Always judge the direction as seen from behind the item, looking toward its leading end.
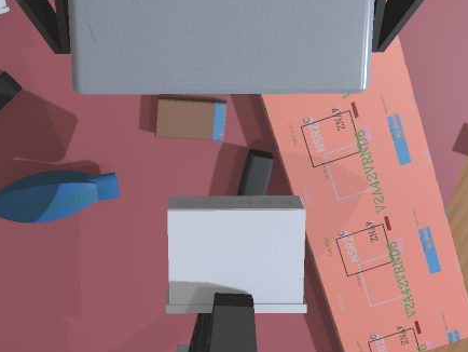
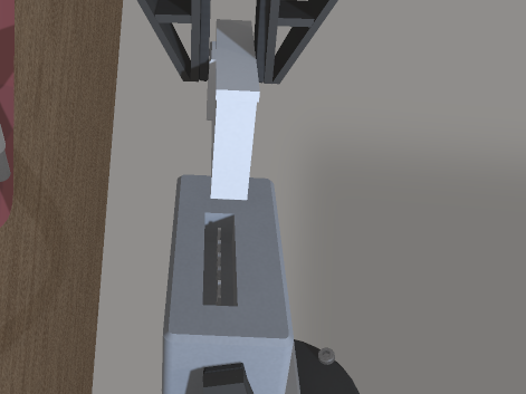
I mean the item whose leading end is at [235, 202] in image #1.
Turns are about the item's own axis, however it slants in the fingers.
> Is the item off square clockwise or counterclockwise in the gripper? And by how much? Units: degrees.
0 deg
